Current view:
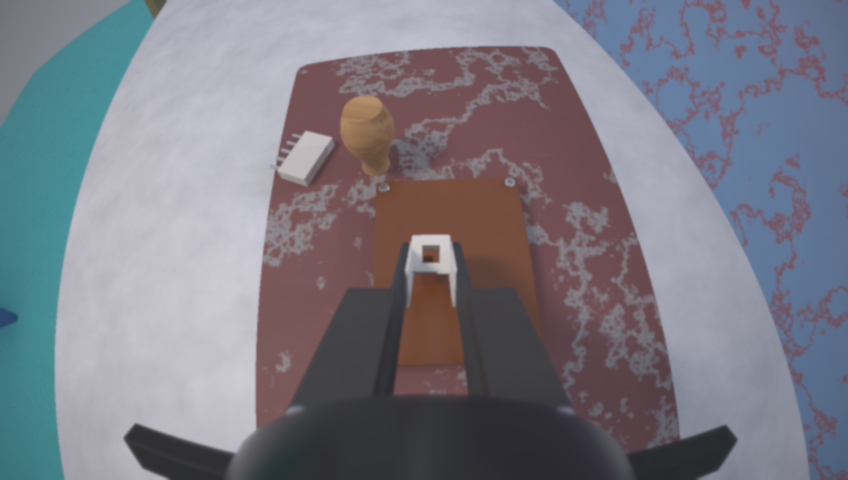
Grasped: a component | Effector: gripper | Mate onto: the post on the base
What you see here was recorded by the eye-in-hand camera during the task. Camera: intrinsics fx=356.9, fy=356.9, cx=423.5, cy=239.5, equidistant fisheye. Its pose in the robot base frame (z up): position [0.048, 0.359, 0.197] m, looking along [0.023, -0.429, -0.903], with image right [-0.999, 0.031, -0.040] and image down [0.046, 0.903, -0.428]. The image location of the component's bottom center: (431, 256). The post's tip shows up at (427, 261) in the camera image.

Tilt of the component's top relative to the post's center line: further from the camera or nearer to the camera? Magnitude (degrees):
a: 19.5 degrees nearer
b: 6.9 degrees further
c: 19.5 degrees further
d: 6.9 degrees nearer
a

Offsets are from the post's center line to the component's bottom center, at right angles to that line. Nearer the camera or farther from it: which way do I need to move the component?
Nearer the camera.

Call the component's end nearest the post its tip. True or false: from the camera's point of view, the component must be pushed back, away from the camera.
False

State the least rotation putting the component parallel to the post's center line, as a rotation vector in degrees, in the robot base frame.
[20, 0, 0]

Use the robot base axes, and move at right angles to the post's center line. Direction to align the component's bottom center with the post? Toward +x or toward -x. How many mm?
+x, 2.2 mm

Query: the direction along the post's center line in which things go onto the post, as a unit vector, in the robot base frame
[0.00, 0.00, -1.00]

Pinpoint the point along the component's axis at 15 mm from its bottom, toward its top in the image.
(431, 254)

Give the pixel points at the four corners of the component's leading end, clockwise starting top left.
(414, 239), (448, 239), (448, 273), (414, 273)

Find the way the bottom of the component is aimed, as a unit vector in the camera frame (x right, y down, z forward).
[0.02, 0.10, 0.99]

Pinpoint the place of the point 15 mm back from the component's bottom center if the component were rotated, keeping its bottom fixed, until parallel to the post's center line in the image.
(430, 243)

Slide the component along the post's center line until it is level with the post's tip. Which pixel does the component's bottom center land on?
(431, 258)
